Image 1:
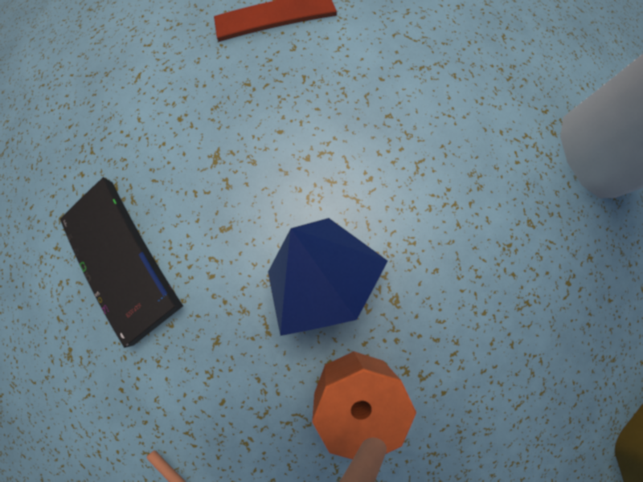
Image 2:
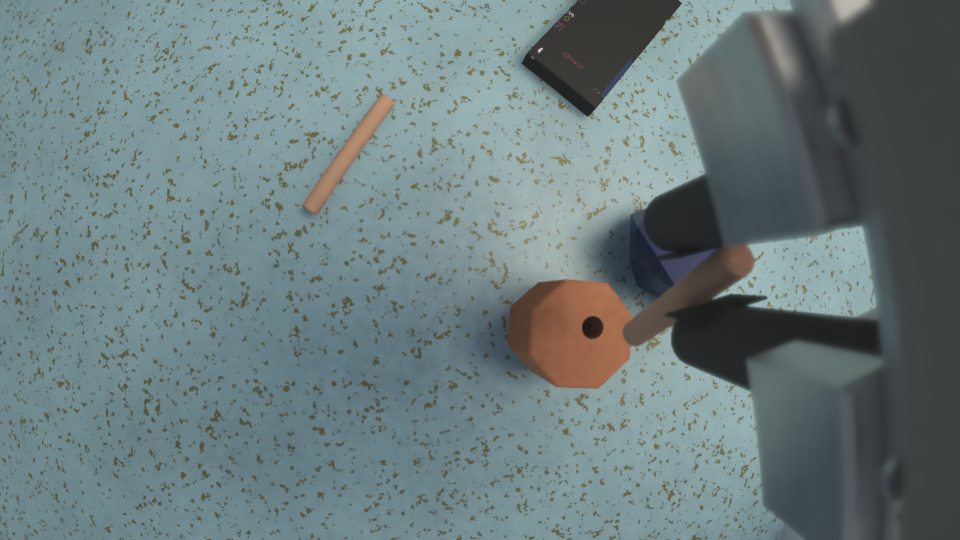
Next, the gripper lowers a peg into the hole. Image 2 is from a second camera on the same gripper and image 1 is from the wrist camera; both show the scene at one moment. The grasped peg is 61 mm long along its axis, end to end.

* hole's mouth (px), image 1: (361, 410)

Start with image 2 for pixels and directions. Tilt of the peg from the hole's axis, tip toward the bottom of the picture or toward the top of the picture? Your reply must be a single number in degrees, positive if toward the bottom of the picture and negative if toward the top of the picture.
17.5
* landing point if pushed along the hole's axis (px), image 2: (592, 327)
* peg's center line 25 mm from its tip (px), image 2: (667, 309)
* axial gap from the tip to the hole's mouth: 35 mm
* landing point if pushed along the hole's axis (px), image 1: (361, 410)
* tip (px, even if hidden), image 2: (633, 334)
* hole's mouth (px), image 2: (592, 327)

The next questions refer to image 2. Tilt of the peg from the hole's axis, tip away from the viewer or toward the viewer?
away
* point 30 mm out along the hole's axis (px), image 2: (626, 333)
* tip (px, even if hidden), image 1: (374, 447)

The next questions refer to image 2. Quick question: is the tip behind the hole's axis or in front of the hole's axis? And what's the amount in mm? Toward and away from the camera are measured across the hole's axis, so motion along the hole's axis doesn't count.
0 mm
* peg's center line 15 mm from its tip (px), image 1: (363, 469)
